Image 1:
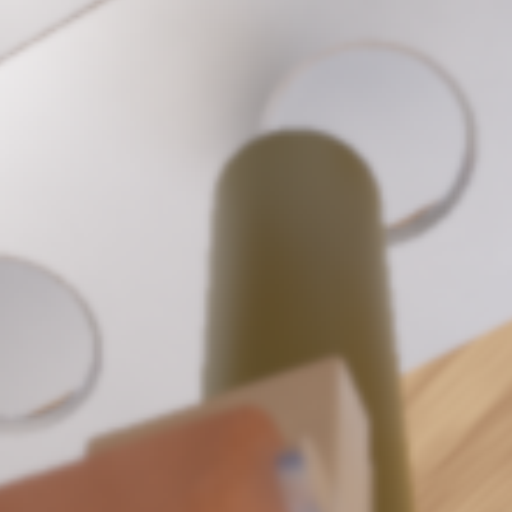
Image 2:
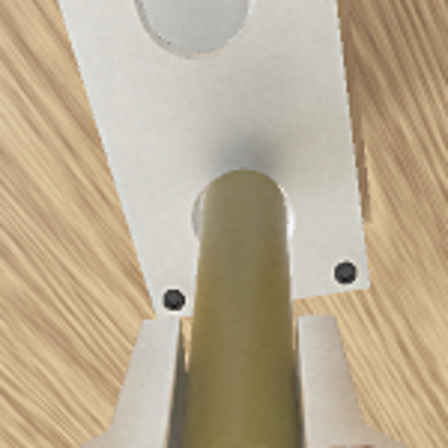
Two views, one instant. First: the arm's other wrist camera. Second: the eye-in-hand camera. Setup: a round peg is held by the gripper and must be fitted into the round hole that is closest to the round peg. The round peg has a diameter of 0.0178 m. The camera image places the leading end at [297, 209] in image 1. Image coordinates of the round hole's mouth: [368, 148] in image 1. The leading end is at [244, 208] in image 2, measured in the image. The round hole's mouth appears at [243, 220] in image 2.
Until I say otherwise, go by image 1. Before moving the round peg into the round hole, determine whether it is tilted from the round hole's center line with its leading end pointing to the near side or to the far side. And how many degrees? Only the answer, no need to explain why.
0 degrees
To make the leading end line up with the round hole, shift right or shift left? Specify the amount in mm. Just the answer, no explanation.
right, 7.8 mm
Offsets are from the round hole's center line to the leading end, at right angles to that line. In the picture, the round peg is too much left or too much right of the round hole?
Too much left
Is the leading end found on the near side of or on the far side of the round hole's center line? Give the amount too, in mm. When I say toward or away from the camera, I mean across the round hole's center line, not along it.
far side, 1.7 mm
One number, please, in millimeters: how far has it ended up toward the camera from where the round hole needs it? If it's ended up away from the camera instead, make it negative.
-1.7 mm
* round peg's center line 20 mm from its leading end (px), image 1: [299, 302]
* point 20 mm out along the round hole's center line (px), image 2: [242, 265]
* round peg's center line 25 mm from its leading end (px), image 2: [243, 268]
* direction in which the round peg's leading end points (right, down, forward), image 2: [-0.03, -0.65, 0.76]
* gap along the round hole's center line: 10.1 mm
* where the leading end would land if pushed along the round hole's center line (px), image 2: [244, 187]
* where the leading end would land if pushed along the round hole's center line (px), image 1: [296, 168]
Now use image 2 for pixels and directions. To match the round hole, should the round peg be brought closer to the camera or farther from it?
Farther
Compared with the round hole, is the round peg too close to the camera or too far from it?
Too close
